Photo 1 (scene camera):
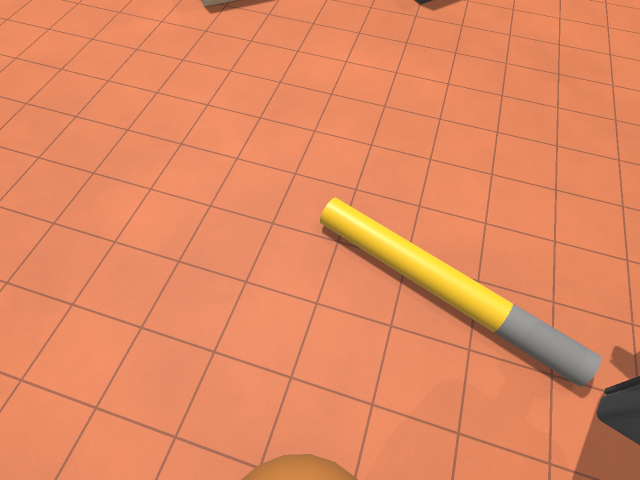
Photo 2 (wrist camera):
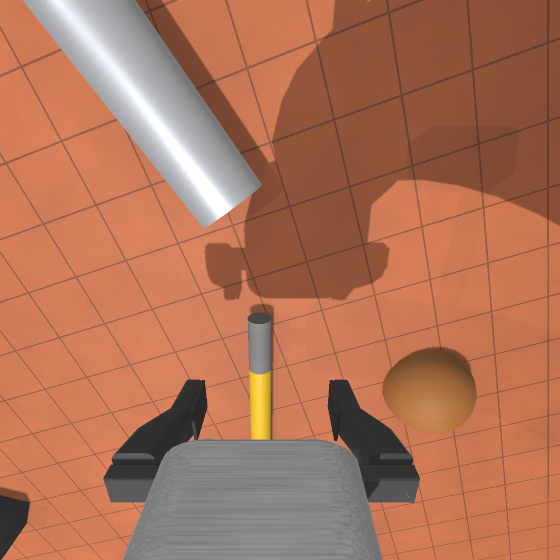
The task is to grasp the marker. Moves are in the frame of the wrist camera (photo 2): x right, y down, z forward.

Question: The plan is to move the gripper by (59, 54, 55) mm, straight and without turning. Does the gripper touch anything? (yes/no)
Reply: no
